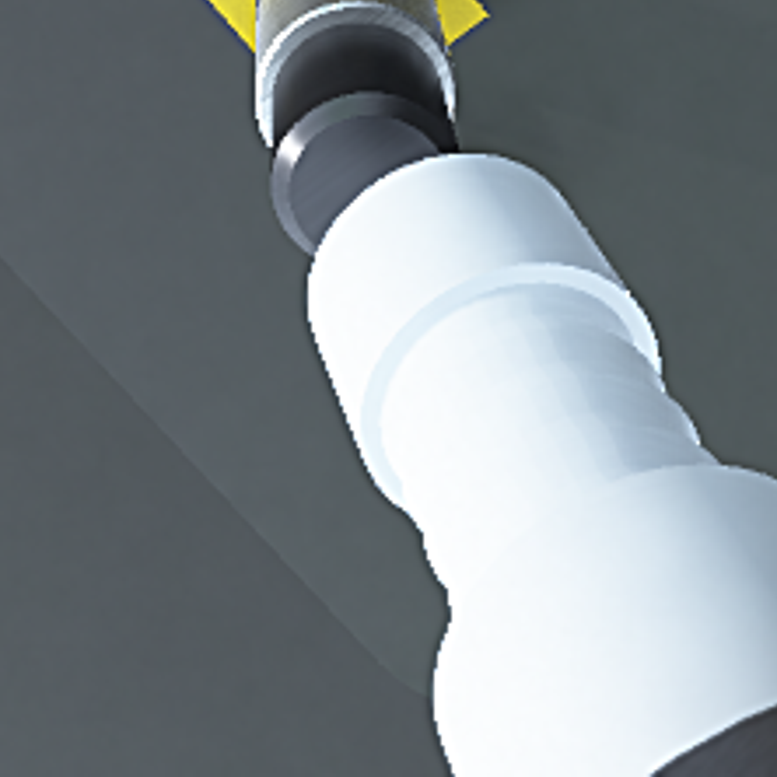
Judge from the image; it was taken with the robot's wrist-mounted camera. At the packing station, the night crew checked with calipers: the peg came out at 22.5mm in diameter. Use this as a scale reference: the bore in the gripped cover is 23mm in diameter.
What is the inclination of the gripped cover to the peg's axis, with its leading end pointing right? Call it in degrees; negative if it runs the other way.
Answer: -10
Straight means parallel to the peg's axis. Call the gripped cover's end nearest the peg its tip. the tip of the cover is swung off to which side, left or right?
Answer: left
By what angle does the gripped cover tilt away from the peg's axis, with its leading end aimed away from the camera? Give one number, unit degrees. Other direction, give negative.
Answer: -7
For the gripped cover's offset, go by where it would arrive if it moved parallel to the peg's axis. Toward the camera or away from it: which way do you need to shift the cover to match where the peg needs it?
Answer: Away
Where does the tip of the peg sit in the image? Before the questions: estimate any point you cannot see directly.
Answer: (369, 190)
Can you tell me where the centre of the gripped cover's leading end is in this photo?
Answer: (446, 278)
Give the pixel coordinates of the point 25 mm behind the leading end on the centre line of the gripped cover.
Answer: (528, 430)
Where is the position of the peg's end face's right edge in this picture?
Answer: (447, 176)
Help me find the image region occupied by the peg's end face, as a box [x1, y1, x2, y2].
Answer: [288, 115, 448, 263]
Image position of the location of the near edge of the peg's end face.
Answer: (356, 116)
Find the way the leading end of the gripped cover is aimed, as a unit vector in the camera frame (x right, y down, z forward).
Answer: [-0.27, -0.36, 0.89]
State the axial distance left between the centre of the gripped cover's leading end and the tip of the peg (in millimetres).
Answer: 28.8
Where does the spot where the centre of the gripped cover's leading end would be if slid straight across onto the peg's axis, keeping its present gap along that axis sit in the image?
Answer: (384, 309)
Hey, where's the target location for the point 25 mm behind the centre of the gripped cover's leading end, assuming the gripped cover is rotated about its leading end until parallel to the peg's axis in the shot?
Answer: (473, 410)
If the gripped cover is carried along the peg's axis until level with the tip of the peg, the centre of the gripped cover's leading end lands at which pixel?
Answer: (422, 163)
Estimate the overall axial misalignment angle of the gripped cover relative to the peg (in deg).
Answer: 13
